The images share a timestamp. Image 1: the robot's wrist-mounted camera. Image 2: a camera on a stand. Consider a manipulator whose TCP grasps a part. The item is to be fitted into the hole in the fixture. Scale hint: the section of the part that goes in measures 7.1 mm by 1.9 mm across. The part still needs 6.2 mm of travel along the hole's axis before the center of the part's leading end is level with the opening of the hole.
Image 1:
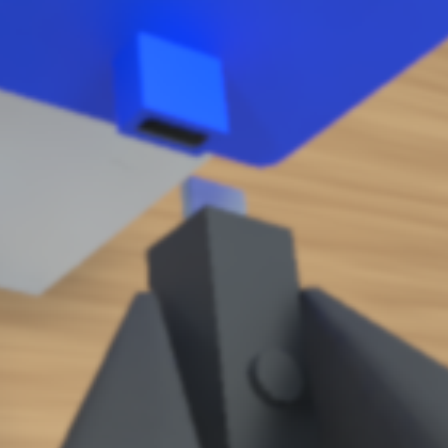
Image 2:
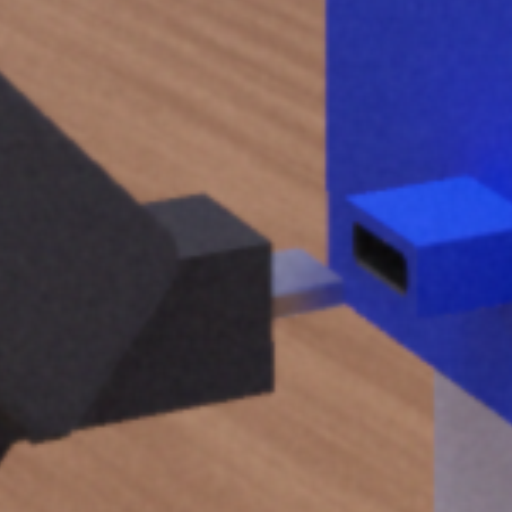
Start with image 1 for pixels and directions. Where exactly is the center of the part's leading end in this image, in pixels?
(212, 187)

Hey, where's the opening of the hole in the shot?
(172, 133)

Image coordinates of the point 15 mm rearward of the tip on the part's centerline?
(226, 320)

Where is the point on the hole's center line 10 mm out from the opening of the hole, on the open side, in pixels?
(180, 216)

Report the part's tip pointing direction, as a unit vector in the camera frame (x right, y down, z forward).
[-0.01, -0.86, 0.51]

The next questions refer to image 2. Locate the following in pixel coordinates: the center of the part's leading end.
(322, 276)

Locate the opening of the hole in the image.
(379, 258)

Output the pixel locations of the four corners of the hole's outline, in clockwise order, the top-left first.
(353, 222), (406, 258), (406, 295), (353, 258)

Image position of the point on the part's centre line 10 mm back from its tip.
(184, 301)

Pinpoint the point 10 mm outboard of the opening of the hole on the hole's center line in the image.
(246, 283)

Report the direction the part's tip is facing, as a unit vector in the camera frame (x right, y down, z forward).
[0.88, -0.15, 0.45]

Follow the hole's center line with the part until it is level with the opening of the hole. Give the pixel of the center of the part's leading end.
(404, 261)

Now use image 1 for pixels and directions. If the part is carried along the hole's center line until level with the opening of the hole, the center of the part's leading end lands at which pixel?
(207, 137)

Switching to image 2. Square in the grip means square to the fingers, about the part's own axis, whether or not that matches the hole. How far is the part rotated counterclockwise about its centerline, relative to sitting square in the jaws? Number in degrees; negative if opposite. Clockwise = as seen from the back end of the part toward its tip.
-30

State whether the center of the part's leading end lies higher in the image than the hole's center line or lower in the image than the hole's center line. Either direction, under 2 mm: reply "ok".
ok

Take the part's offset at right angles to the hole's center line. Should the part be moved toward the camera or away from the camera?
away from the camera

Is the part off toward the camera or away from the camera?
toward the camera

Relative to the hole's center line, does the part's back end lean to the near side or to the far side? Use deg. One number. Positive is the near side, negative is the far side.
0
